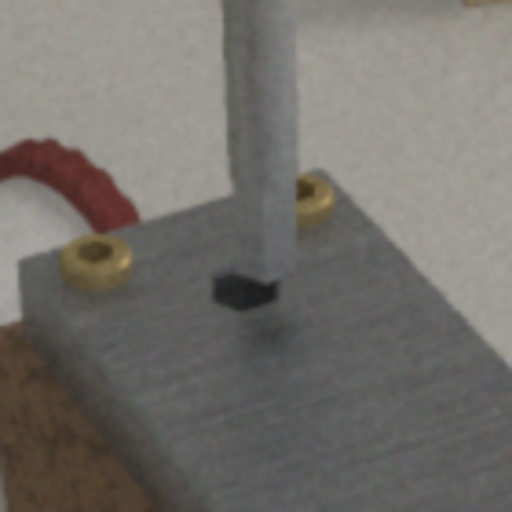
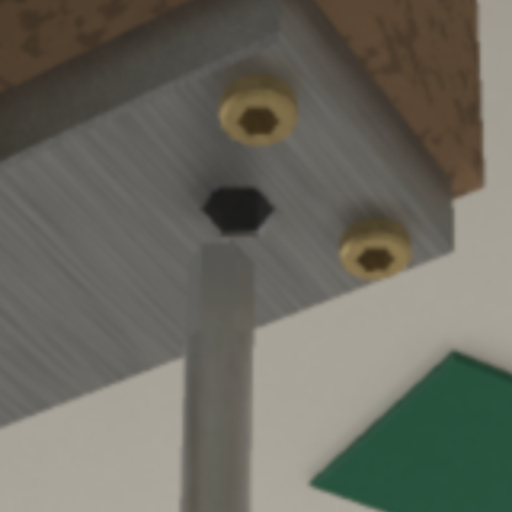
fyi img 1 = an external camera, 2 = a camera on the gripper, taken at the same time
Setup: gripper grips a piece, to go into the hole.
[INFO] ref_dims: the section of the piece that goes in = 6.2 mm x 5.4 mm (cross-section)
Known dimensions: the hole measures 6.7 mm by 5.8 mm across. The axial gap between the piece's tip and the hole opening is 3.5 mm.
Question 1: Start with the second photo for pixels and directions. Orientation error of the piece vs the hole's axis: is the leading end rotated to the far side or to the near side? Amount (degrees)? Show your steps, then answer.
If it were straight, the piece would be seen about 50° from end-on
It's seen about 50° from end-on
Its tail end leans 50 - 50 = 0°
So: 0 deg

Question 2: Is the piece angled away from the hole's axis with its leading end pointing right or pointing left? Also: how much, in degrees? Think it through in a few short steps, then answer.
Leading end at (221, 259)
20 mm back along its center line: (217, 440)
If it were straight, that would be at (217, 440)
The difference has a component of 0.0 px right
At about 11.37 px/mm, that's 0.0 / 11.37 = 0.0 mm
Its tail end leans asin(0.0 / 20) = 0° that way
So: 0 deg

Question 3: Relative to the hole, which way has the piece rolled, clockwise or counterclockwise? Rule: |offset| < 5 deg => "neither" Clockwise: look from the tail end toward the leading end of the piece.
neither
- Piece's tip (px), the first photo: (266, 266)
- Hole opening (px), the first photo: (243, 287)
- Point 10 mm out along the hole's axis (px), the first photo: (240, 195)
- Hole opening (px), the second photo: (238, 212)
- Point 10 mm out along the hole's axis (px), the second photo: (236, 300)
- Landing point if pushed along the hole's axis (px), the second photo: (221, 229)
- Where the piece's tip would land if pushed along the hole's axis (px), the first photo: (267, 298)

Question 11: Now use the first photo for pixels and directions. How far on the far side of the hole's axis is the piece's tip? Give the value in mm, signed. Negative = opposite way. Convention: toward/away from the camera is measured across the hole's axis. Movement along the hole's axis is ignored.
-1.8

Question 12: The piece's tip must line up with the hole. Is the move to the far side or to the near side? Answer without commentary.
Far side

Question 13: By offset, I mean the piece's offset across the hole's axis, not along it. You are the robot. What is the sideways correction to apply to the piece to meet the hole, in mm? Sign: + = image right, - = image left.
-2.1 mm

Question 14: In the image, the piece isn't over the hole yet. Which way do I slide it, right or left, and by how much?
Left, 2.1 mm
